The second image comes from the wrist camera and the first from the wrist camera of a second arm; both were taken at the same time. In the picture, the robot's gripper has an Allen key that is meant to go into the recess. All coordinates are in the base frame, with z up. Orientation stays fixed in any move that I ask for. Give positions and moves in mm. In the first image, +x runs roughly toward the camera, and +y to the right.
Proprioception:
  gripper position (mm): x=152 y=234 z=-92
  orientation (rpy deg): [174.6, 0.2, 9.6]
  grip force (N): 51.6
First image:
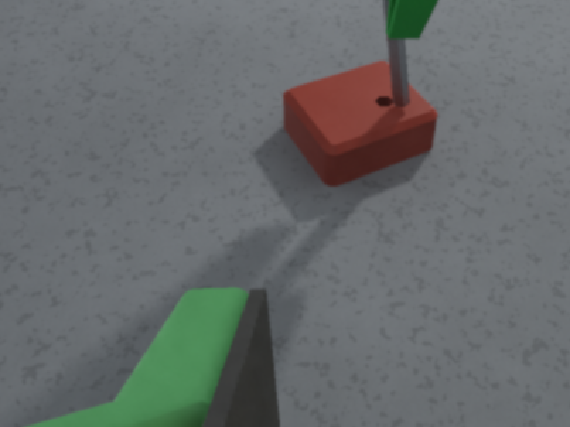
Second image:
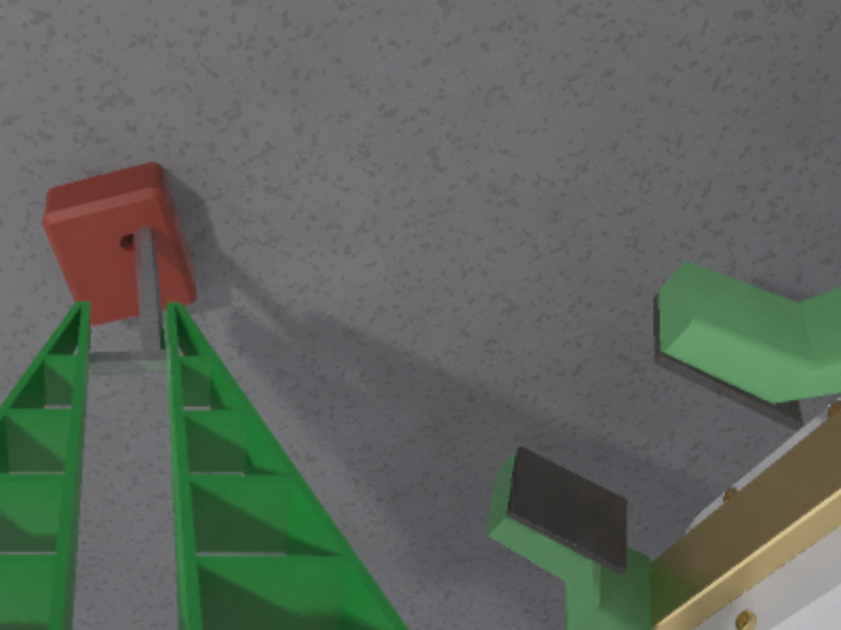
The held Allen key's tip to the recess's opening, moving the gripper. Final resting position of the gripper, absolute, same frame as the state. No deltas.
x=149 y=229 z=-94
